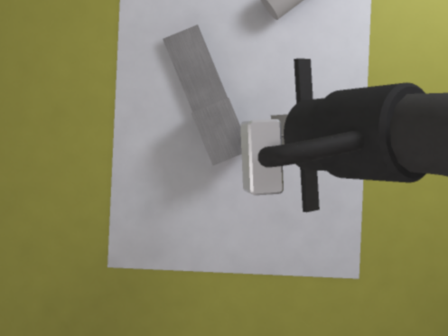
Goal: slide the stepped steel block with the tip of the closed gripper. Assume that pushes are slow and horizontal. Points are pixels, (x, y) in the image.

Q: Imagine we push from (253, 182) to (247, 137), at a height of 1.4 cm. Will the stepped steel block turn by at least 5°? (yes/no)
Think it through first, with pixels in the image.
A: In the image, it goes mostly up.
The center of mass is at (214, 116).
The push's line passes right of the center of mass.
Pushing up, right of the center of mass, turns it counterclockwise.
Answer: yes
